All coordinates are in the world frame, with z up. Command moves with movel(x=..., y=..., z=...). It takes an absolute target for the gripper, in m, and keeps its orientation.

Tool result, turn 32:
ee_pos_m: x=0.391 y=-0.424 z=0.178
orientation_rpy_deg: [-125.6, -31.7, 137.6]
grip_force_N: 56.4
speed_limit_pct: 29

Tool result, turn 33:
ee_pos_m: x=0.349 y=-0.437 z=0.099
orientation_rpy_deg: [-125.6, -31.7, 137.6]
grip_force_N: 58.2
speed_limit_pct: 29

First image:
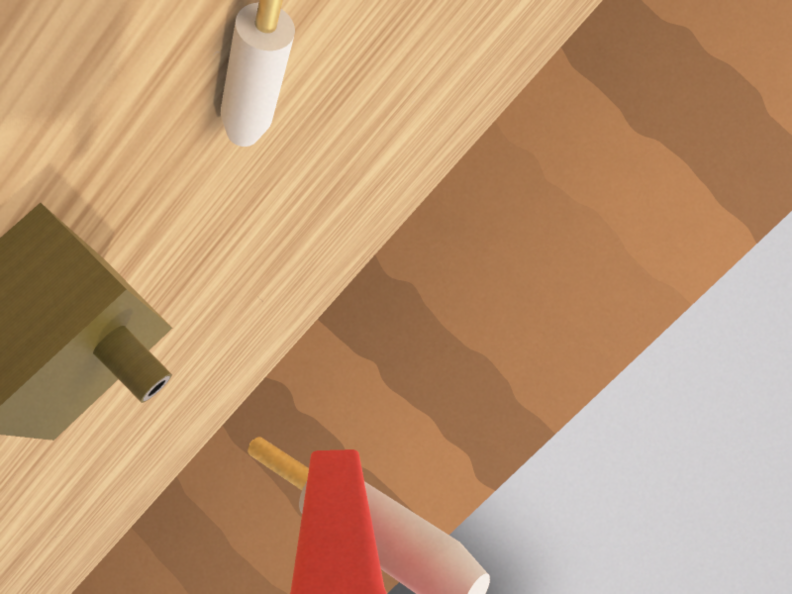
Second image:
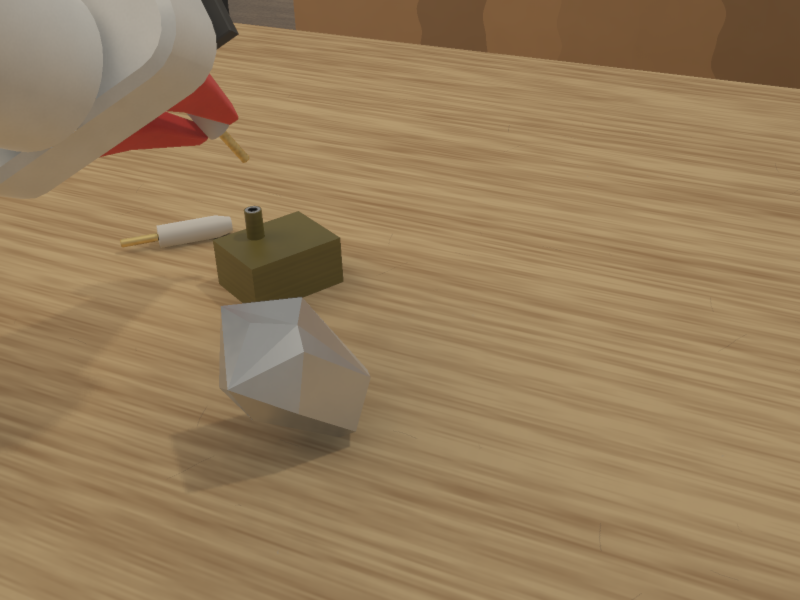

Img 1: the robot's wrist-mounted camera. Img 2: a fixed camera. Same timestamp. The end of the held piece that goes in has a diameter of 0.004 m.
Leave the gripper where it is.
movel(x=0.349, y=-0.437, z=0.099)
